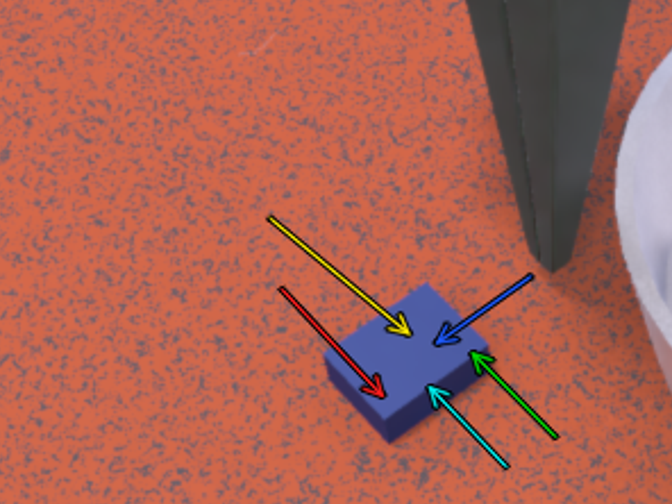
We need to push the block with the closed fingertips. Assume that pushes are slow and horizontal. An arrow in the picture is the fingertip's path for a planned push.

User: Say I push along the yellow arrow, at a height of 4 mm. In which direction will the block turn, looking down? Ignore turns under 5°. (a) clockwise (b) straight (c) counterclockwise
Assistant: a
